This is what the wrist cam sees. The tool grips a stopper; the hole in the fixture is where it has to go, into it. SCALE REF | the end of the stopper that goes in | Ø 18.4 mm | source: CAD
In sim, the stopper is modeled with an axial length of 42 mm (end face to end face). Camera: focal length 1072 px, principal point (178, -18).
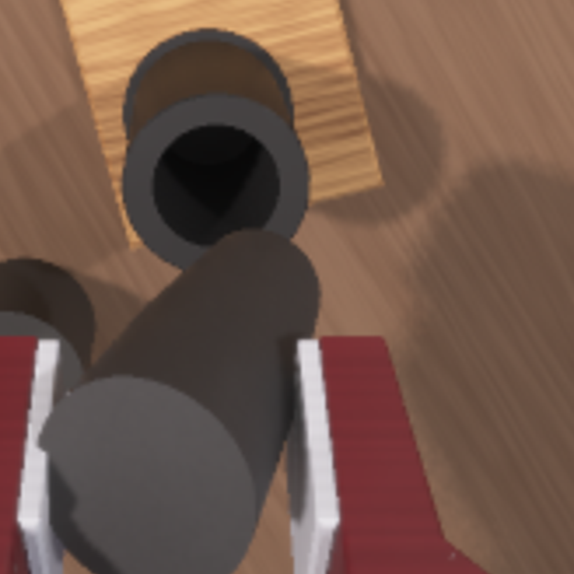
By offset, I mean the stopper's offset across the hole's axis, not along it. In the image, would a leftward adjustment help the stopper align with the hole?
Yes
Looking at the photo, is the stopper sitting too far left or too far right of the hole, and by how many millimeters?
Too far right, 4 mm
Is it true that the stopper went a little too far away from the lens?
Yes
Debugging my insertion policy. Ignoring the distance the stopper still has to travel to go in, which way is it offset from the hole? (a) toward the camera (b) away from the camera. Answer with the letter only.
b
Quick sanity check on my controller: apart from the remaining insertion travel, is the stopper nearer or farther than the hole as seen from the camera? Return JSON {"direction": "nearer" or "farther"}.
{"direction": "farther"}
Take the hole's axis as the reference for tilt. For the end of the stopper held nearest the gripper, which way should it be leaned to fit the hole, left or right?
right
